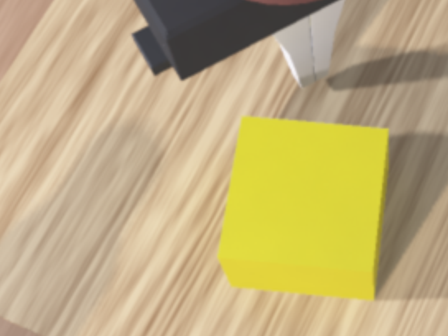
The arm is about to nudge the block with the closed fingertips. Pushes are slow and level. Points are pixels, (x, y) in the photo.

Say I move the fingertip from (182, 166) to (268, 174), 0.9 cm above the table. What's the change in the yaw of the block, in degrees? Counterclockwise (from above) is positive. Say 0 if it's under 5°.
-18
